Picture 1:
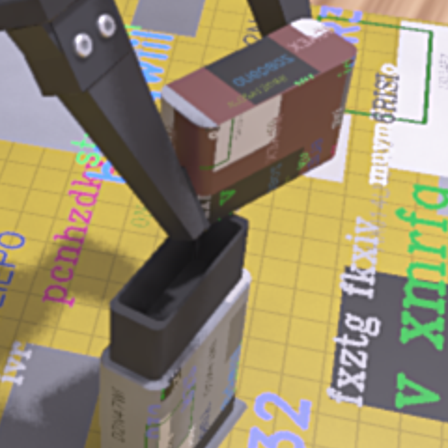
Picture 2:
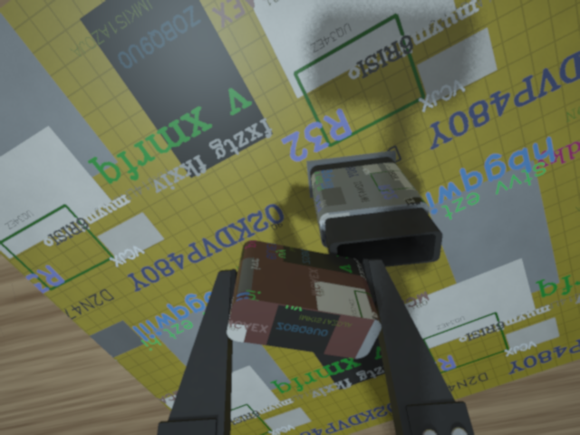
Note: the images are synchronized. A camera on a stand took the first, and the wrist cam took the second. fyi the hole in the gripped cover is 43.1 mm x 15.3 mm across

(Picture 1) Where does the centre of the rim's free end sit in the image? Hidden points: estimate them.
(181, 262)
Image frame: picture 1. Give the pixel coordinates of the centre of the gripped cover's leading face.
(246, 172)
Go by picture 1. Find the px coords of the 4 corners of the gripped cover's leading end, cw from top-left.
(148, 191), (291, 117), (342, 154), (196, 233)
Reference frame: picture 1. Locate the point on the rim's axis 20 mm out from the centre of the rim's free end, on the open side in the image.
(185, 198)
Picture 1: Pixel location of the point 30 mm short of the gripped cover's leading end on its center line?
(259, 72)
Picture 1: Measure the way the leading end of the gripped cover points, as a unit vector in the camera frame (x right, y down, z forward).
[0.09, 0.65, 0.76]
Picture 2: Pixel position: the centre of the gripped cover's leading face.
(299, 268)
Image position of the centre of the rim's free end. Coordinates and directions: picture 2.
(385, 252)
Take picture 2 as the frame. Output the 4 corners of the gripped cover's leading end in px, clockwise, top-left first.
(244, 237), (363, 260), (348, 295), (236, 275)
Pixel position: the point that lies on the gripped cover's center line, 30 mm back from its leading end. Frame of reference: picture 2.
(304, 329)
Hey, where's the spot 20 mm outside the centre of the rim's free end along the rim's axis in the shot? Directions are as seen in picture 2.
(401, 288)
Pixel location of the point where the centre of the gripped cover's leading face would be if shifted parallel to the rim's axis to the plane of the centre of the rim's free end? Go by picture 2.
(299, 265)
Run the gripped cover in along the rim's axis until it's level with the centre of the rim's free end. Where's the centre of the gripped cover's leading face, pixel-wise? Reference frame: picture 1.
(245, 178)
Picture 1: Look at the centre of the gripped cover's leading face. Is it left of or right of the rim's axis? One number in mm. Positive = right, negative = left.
+13
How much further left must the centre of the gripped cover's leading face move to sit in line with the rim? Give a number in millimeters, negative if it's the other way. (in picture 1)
+13
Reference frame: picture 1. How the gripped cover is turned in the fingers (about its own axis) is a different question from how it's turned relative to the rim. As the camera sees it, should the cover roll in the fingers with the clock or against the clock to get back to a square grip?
against the clock
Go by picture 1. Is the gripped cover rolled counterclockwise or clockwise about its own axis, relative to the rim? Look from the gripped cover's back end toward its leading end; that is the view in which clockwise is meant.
Clockwise
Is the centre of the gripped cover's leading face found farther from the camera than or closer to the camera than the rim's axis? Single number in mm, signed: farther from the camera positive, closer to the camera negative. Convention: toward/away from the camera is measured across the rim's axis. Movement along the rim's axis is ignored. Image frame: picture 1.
+31
